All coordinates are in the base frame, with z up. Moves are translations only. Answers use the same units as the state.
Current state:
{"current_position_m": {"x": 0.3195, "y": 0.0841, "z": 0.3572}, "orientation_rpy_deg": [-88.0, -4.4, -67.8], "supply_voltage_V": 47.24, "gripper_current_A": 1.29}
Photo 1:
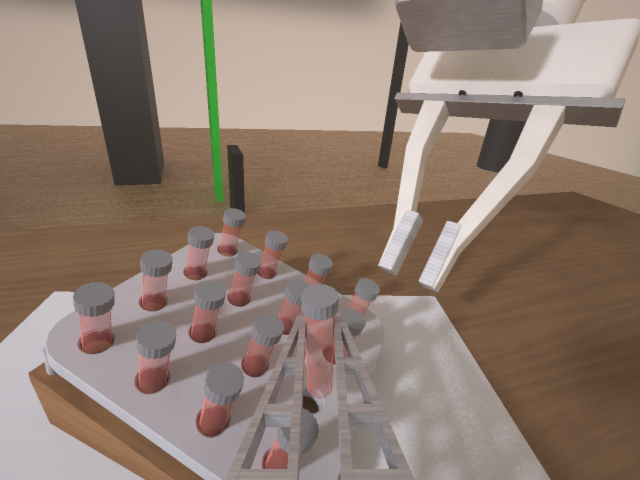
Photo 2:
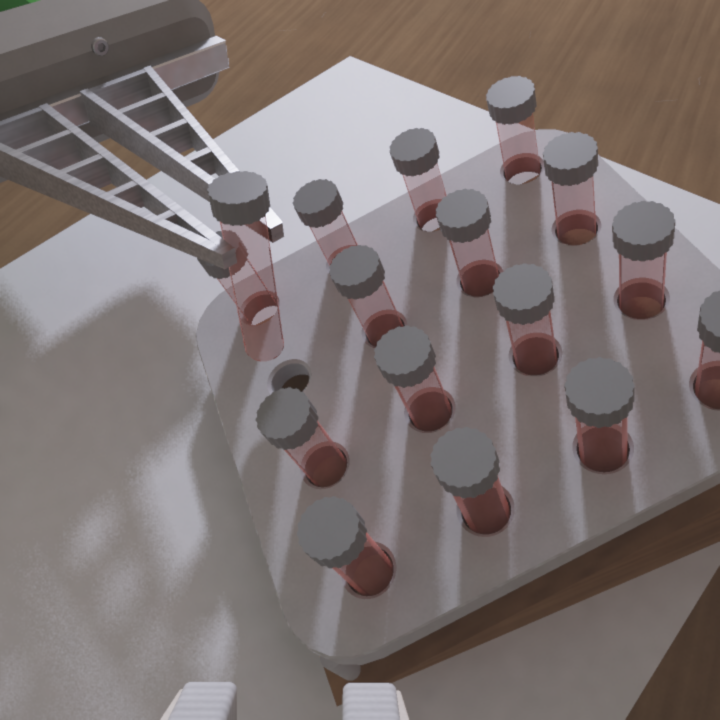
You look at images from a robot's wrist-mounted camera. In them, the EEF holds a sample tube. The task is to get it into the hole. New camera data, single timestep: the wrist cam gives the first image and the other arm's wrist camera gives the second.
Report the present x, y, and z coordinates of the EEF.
{"x": 0.3195, "y": 0.0841, "z": 0.3572}
